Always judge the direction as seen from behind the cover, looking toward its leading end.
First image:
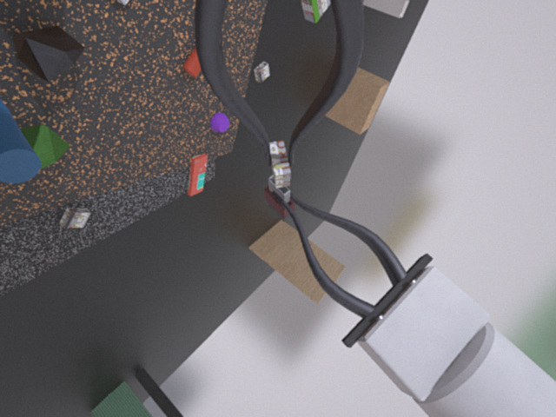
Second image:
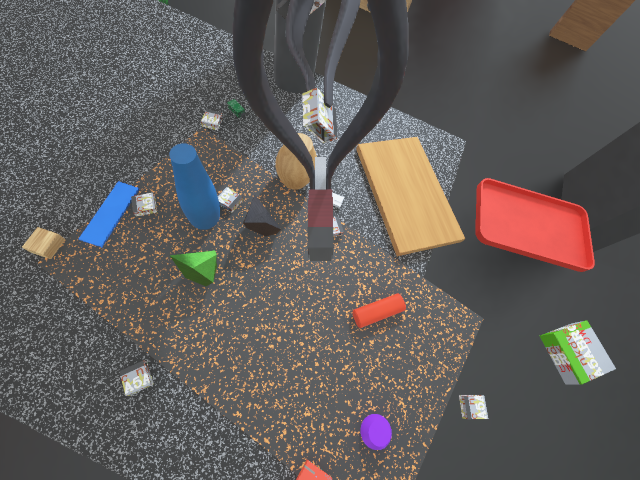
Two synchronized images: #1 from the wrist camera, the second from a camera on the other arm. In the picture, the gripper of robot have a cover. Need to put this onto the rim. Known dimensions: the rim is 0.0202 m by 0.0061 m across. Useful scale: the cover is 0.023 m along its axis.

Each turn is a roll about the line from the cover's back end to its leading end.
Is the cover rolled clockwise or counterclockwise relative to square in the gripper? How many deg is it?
counterclockwise, 11 degrees
